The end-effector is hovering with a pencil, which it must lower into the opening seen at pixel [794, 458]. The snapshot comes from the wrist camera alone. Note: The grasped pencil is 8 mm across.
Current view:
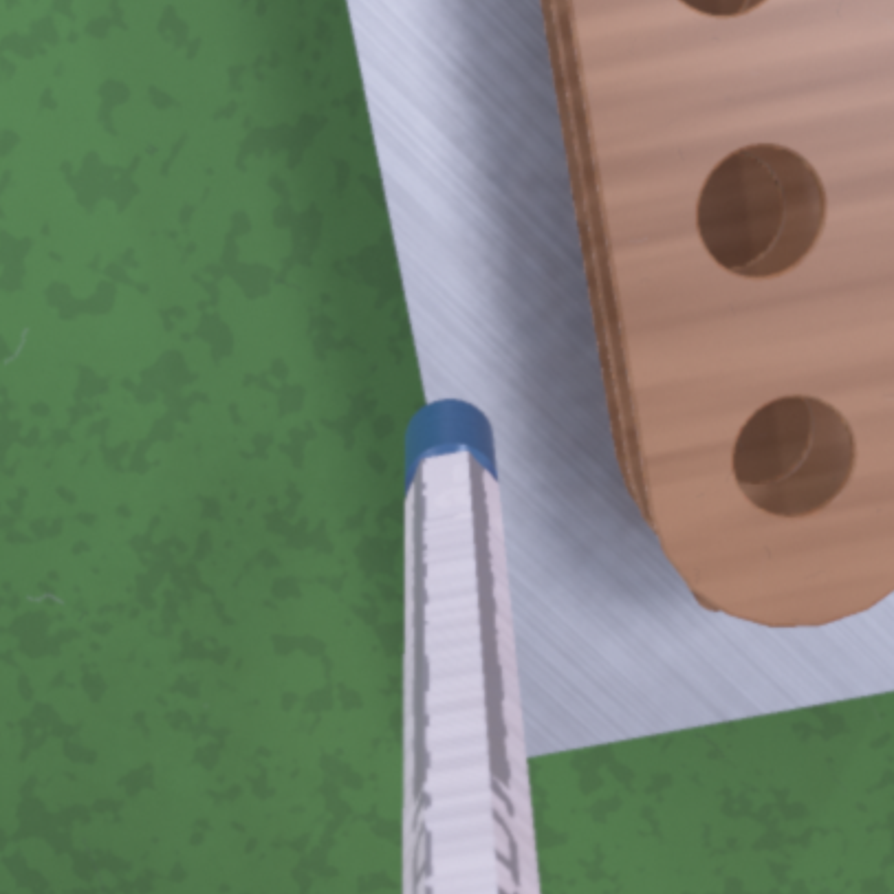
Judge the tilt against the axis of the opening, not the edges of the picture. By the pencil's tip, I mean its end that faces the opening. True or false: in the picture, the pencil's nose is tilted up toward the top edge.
True
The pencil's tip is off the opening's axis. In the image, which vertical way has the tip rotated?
Up
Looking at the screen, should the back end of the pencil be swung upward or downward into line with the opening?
upward
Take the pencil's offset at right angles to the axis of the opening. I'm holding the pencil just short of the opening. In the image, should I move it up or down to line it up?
down
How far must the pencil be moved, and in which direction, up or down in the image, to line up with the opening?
3 mm down
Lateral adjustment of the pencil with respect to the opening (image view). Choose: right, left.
Right
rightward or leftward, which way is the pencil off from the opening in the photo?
leftward
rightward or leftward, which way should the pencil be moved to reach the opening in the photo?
rightward
